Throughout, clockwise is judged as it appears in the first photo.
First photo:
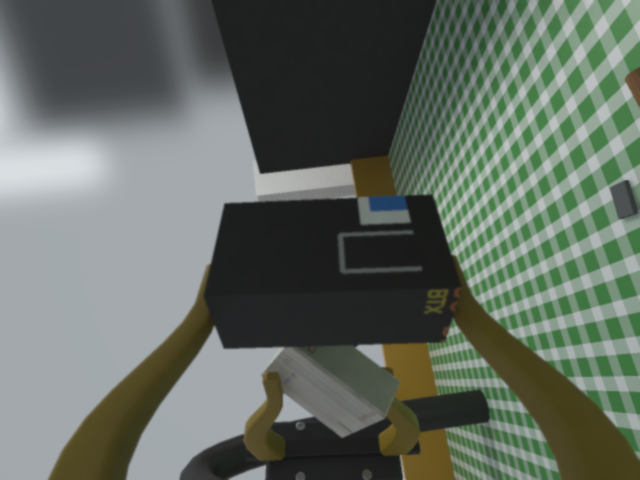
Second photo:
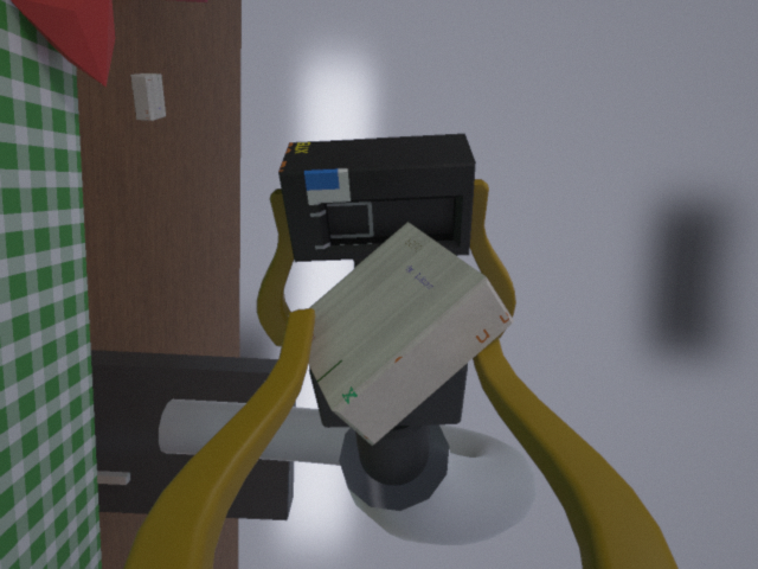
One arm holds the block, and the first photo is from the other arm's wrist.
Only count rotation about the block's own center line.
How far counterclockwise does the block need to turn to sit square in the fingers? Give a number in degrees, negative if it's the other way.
+33
